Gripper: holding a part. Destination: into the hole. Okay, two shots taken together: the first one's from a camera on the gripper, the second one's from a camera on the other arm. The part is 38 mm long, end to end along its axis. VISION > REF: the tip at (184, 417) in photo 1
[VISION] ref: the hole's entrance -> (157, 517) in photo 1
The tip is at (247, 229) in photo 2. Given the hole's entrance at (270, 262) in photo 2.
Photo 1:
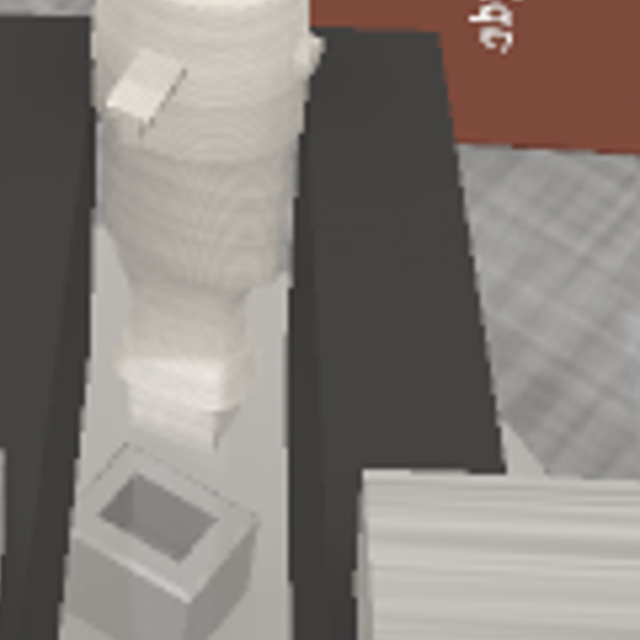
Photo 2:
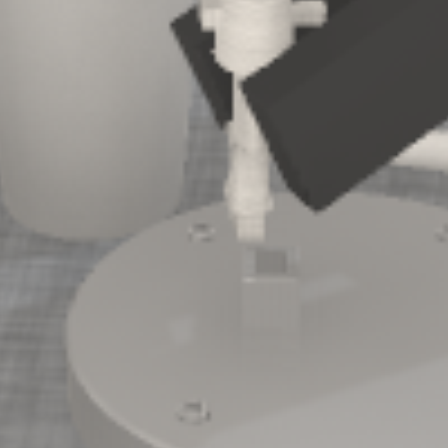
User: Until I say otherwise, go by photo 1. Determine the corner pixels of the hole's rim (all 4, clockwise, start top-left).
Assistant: (135, 471), (217, 518), (180, 563), (97, 515)
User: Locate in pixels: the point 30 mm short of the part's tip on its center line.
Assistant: (200, 60)
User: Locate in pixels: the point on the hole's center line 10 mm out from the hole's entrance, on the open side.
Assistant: (170, 414)
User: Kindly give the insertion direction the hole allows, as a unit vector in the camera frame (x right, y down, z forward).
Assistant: [-0.06, 0.65, 0.76]
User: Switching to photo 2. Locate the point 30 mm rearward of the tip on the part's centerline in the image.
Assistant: (253, 38)
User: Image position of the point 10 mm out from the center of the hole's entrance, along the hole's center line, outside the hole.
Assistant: (271, 200)
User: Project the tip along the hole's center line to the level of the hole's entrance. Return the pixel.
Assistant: (247, 264)
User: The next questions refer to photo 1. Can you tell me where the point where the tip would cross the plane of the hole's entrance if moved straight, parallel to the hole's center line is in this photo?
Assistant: (176, 476)
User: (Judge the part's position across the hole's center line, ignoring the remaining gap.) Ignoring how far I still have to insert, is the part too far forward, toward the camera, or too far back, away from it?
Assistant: It's too far back.
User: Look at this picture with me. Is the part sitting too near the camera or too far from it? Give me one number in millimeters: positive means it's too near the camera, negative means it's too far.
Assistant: -3 mm
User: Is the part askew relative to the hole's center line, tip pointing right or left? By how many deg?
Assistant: right, 3°
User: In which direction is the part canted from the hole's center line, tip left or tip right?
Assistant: right
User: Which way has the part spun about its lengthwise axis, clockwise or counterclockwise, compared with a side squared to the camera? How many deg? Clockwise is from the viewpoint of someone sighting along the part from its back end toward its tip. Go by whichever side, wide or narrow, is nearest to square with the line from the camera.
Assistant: clockwise, 23°
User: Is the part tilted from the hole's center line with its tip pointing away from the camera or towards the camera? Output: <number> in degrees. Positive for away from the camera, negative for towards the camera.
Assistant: 0
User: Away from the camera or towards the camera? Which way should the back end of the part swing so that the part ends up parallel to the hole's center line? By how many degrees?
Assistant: 0°
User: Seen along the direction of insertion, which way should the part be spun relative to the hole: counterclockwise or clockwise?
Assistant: It should be spun clockwise.
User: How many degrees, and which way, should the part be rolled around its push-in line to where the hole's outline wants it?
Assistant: 8° clockwise.
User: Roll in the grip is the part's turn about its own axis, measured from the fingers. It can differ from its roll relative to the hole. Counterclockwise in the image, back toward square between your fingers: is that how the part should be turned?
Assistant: Yes
